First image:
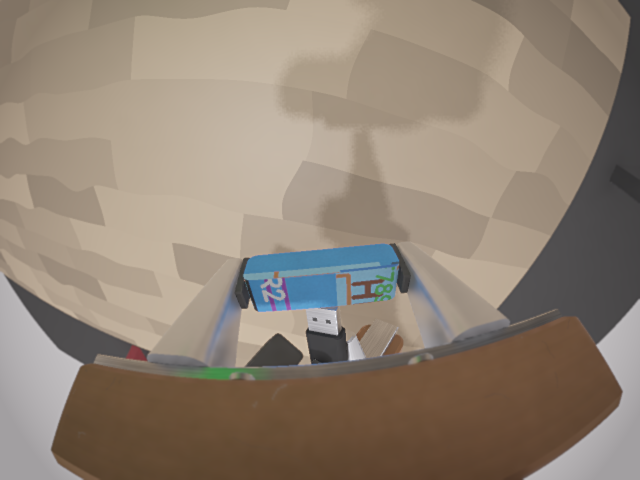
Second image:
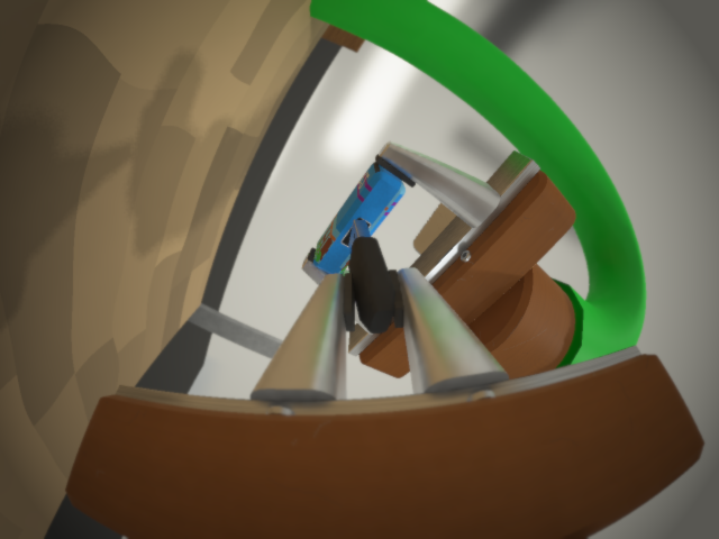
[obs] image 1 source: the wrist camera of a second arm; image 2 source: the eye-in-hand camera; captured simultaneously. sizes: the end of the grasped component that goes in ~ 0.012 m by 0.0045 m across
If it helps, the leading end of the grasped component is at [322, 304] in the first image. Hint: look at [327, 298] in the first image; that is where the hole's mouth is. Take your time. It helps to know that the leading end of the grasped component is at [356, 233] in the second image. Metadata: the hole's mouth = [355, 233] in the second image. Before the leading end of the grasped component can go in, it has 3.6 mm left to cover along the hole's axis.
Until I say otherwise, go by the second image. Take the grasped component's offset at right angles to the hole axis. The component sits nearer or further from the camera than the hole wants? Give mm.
Nearer, 2 mm.
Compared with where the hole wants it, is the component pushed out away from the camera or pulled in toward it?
Pulled in
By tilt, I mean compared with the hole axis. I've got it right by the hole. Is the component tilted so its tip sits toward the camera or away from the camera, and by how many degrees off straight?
Tip toward the camera, 6.4°
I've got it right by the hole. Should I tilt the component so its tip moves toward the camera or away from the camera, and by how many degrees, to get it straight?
Tip away from the camera, 6.4°
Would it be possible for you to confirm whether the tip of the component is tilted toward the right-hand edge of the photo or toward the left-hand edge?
It is tilted toward the left-hand edge.
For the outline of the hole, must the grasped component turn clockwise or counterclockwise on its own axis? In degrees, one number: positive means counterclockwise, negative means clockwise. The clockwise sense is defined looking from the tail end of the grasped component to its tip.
-23.9
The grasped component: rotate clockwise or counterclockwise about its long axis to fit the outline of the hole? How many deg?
Clockwise, 23.9°
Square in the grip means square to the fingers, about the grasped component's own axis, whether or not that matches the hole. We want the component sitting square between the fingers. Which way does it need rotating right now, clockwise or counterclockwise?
It needs rotating counterclockwise, by 15.0°.
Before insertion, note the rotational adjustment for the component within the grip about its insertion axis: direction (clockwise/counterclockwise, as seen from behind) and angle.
Counterclockwise, 15.0°
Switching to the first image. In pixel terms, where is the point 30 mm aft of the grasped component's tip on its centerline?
[328, 361]
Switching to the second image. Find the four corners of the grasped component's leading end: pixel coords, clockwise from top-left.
[353, 219], [365, 220], [359, 246], [348, 246]
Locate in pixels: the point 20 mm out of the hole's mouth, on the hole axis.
[356, 263]
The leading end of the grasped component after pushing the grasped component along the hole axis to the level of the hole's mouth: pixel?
[356, 228]
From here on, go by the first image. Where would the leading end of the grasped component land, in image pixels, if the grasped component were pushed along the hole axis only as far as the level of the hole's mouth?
[321, 297]
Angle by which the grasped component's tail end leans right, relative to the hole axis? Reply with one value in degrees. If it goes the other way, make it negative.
0.5
